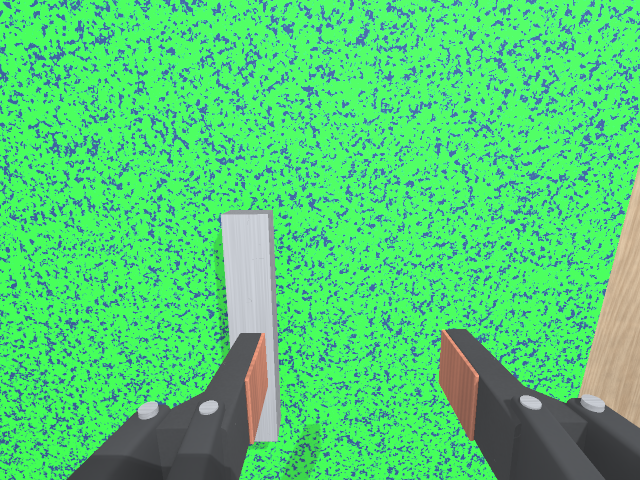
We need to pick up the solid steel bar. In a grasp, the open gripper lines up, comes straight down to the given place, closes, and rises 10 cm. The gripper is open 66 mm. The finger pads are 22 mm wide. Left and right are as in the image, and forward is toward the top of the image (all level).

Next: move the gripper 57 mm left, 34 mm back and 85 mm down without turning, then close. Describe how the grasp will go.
It's held firmly, and lifts cleanly.
